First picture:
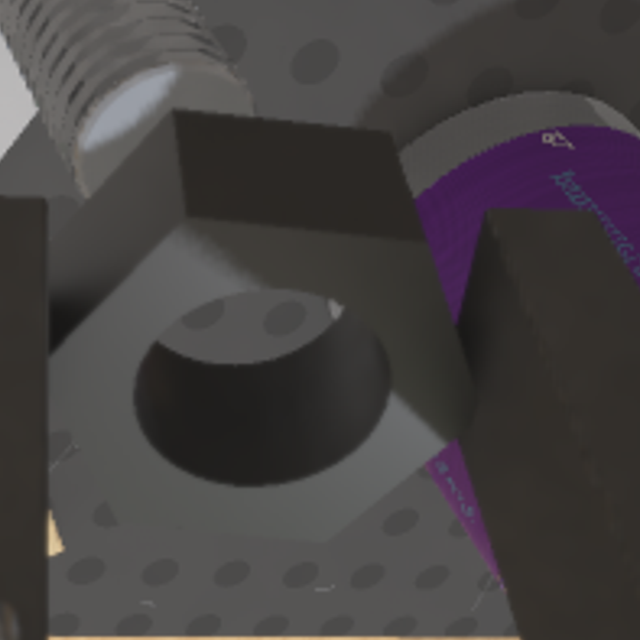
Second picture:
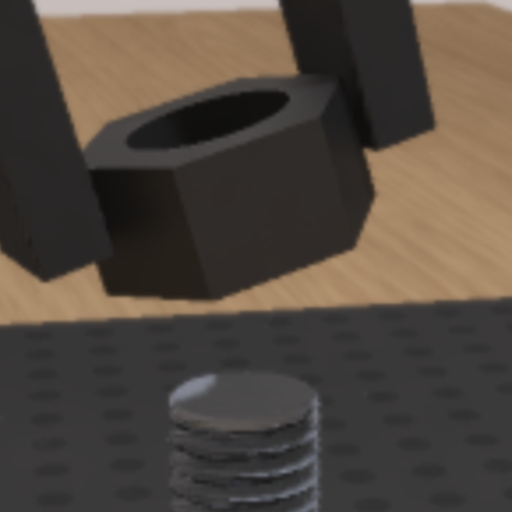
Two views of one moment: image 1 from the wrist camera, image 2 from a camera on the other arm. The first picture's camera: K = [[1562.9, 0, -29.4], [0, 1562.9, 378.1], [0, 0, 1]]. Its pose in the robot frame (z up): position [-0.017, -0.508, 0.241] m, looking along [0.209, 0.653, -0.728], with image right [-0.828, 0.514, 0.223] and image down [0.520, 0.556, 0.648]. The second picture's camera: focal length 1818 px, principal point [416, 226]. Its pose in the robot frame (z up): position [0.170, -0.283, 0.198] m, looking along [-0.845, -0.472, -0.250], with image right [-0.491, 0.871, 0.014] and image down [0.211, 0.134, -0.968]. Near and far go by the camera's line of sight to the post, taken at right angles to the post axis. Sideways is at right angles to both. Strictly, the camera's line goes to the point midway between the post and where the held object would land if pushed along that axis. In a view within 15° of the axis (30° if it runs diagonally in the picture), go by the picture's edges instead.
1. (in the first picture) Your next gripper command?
Swing the gripped object's rear end 12° to the right and 10° further from the camera, pivoting on its leading end. Then push it straight on.
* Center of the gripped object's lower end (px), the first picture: [241, 273]
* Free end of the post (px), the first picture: [169, 150]
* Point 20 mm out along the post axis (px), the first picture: [239, 271]
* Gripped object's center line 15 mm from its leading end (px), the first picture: [258, 377]
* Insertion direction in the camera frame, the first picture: [-0.22, -0.65, 0.73]
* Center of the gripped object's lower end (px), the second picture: [244, 245]
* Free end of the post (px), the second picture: [244, 394]
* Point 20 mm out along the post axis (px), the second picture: [242, 244]
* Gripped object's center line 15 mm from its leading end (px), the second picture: [212, 134]
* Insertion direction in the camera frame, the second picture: [-0.01, 0.97, 0.25]
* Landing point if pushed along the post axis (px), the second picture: [246, 395]
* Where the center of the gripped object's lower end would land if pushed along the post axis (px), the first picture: [171, 153]
